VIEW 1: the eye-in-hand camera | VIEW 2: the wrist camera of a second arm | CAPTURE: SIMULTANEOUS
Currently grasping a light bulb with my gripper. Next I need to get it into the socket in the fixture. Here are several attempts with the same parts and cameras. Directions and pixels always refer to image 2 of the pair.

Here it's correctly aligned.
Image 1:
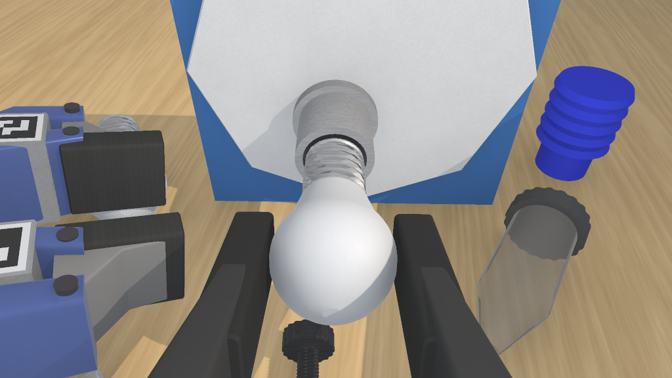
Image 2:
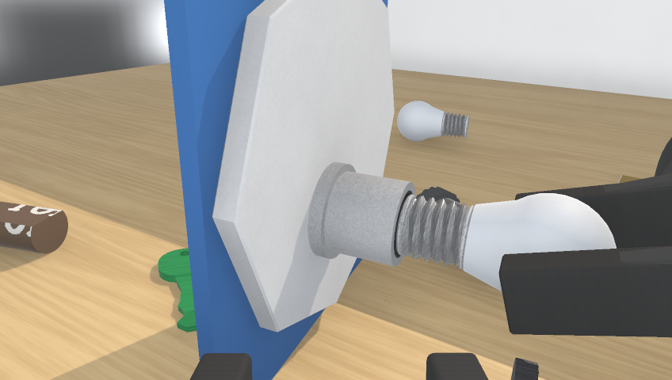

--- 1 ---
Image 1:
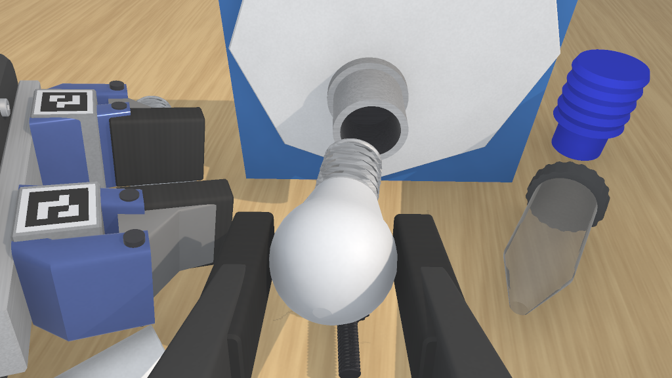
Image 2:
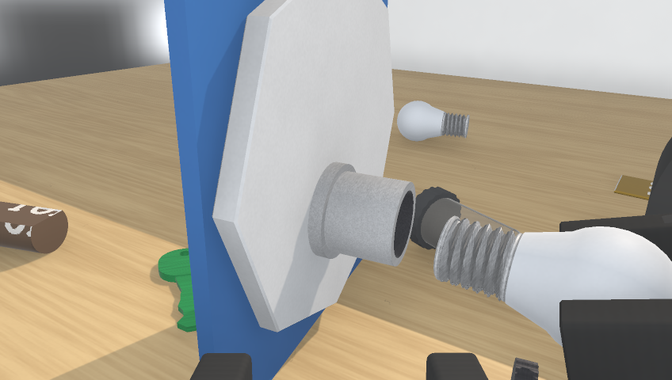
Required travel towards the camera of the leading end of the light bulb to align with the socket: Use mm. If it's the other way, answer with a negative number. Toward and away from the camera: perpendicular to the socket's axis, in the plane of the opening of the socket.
-4.2

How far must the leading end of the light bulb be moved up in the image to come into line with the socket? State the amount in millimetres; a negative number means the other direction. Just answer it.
3.6

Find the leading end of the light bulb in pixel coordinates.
x=445, y=247

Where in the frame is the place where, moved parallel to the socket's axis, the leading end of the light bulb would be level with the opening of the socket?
x=398, y=237

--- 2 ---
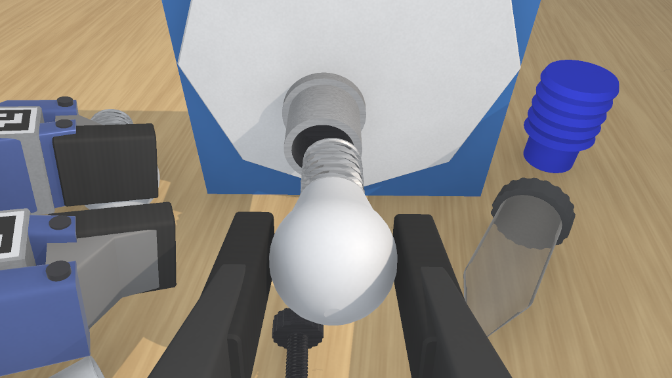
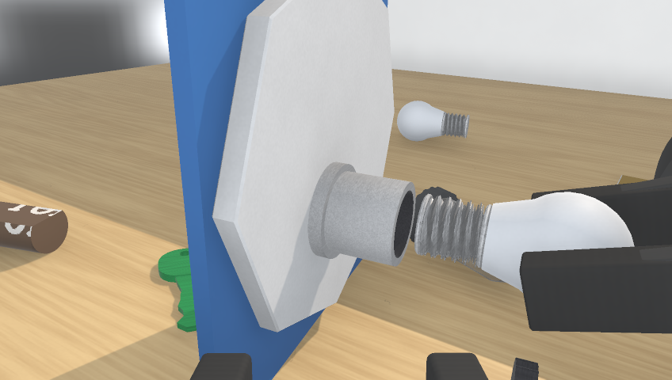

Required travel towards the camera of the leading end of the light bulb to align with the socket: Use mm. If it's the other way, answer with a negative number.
2.4

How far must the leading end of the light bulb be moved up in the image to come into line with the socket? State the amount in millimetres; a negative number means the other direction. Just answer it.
-1.1

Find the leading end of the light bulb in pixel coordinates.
x=421, y=223

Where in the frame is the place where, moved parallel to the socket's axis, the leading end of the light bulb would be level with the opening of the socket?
x=406, y=220

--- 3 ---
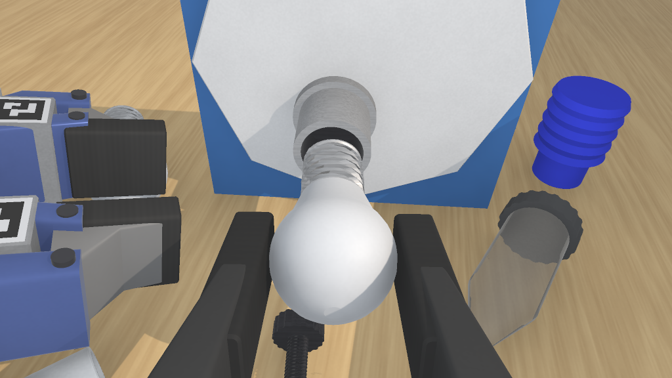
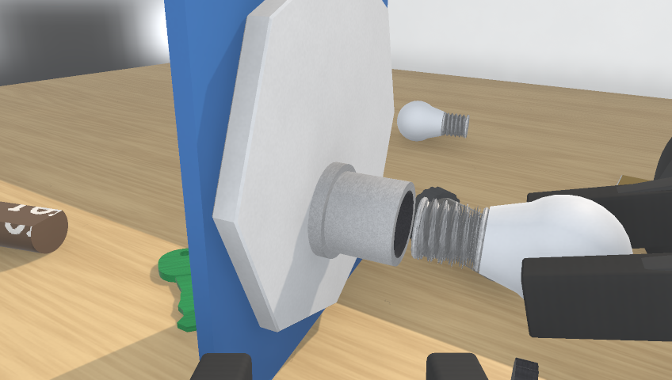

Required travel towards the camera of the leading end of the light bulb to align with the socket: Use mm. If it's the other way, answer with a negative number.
0.4

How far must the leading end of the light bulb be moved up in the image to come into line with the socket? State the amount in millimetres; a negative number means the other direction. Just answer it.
0.1

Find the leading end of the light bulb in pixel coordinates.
x=417, y=227

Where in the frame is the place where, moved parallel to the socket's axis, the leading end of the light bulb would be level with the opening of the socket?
x=404, y=224
